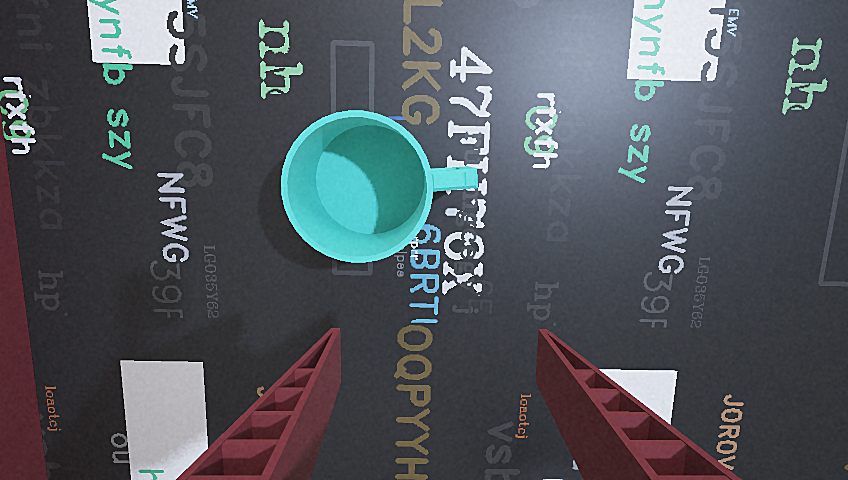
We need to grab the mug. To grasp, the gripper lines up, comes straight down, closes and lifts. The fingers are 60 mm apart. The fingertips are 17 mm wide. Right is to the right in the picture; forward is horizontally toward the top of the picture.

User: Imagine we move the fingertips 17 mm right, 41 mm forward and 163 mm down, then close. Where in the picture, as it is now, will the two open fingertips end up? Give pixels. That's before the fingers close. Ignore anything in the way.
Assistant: (405, 184) and (501, 185)

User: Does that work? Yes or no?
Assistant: Yes

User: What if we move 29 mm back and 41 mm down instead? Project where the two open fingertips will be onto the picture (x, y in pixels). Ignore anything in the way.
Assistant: (358, 380) and (508, 381)

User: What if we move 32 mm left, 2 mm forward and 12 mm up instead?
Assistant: (217, 365) and (433, 366)
